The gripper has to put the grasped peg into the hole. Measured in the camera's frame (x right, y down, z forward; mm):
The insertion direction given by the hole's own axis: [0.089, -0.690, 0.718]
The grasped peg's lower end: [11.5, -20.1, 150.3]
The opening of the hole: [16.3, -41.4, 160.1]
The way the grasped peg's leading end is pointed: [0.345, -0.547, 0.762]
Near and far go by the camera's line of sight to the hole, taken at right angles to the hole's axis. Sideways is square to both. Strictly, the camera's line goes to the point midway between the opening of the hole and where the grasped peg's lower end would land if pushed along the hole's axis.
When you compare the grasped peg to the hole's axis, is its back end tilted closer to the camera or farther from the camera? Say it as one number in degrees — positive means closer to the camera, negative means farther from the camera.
8

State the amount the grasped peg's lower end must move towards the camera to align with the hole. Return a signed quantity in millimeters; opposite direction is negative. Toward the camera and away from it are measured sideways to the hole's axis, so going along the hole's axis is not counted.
8.5

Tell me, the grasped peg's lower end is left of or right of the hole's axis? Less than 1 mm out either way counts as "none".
left

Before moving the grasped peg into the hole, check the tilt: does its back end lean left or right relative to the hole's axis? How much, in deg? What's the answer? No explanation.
15° left
